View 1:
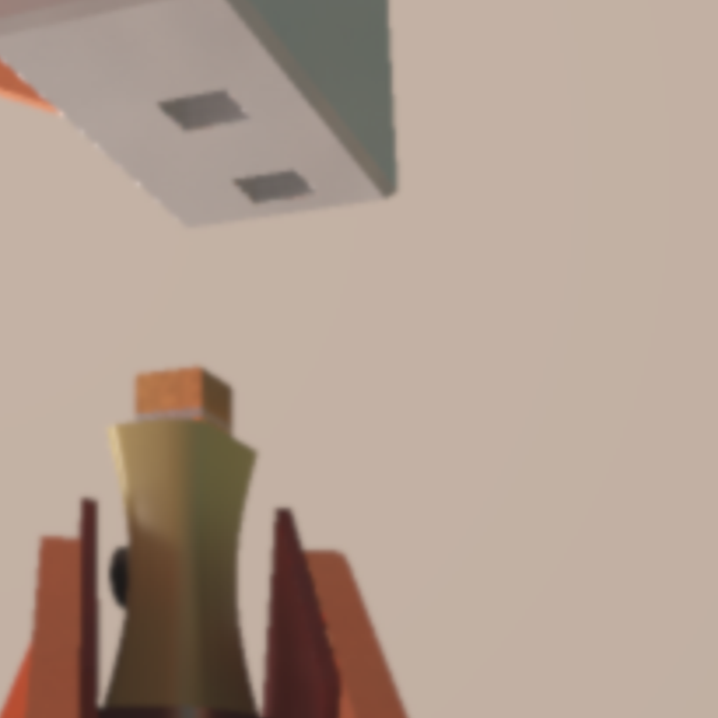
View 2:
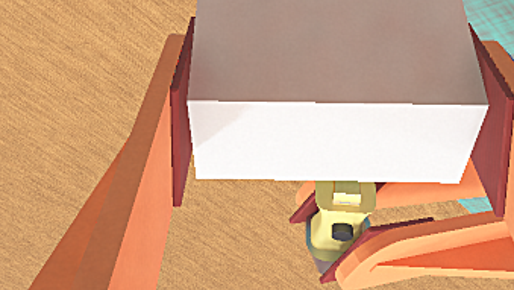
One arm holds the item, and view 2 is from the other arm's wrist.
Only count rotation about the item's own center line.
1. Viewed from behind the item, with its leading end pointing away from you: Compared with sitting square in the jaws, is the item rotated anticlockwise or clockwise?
Anticlockwise
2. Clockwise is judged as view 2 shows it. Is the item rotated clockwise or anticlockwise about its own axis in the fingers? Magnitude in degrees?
Clockwise, 30.6 deg
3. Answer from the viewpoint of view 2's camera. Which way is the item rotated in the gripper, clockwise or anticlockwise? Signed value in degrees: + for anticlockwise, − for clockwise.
-30.6
